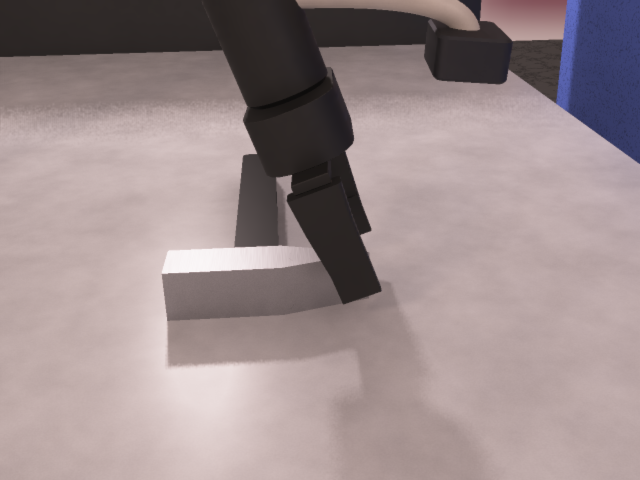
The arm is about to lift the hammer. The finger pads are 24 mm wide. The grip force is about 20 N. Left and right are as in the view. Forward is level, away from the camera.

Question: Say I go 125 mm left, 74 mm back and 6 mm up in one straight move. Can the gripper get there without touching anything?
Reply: No
